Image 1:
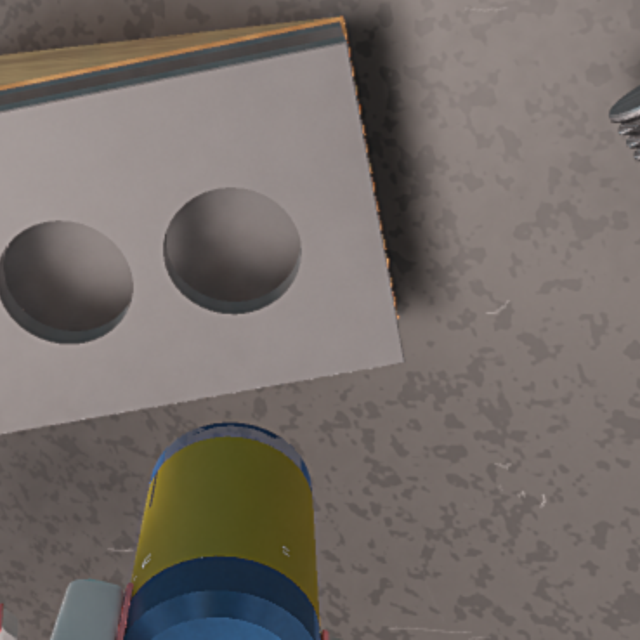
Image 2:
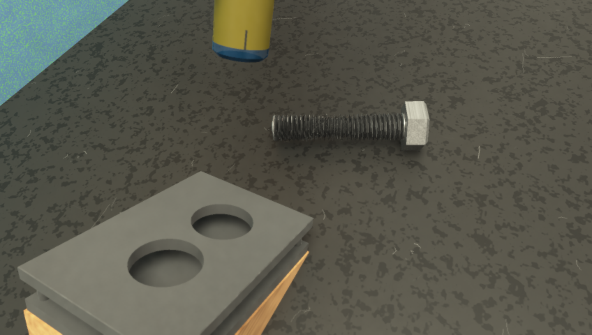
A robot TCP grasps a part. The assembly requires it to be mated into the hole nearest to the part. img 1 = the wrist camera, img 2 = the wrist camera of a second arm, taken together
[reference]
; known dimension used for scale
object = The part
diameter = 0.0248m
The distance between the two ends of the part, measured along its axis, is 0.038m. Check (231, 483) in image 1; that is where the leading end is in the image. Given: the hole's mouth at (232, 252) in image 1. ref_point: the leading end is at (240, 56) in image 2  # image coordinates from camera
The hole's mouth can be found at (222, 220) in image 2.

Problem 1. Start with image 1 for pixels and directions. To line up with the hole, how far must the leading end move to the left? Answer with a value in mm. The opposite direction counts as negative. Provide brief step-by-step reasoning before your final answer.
Leading end at (231, 483), hole at (232, 252)
Gap along the axis ≈ 88.4 mm
Pushed straight in, it lands at (247, 251)
Its miss has a component of 15.1 px to the right
Scale that way ≈ 4.13 px/mm
Offset = 15.1 / 4.13 = 3.7 mm
Answer: 3.7
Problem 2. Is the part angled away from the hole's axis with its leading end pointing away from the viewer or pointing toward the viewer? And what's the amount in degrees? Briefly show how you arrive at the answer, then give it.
Leading end at (231, 483)
20 mm back along its center line: (225, 576)
If it were straight, that would be at (225, 576)
The difference has a component of 0.0 px toward the viewer
At about 5.92 px/mm, that's 0.0 / 5.92 = 0.0 mm
Its back end leans asin(0.0 / 20) = 0° that way
Answer: 0°
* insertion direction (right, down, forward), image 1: [0.00, -0.34, 0.94]
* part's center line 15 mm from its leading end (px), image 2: (242, 21)
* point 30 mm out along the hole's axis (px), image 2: (226, 172)
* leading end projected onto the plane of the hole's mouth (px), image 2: (227, 218)
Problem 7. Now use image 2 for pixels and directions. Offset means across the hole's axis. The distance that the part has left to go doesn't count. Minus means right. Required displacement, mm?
2.5 mm
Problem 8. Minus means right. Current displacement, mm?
-2.5 mm
